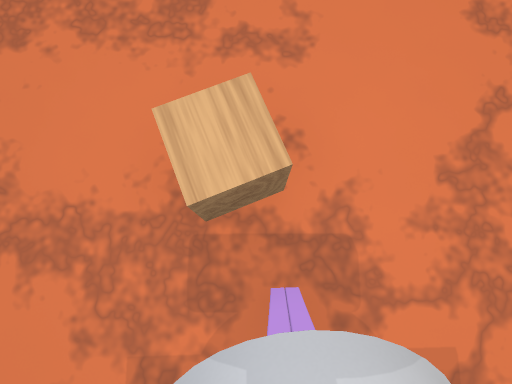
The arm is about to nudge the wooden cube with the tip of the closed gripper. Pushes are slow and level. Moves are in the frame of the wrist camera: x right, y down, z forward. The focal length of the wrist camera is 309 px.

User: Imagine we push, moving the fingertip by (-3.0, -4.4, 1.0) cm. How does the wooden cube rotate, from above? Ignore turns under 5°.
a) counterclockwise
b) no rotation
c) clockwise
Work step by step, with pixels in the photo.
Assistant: The push goes from (284, 300) to (212, 190).
In the photo, it goes mostly up.
The center of mass is at (226, 154). Projected to the push's height, it's at (229, 165).
The push's line passes left of the center of mass.
Pushing up, left of the center of mass, turns it clockwise.
Answer: c
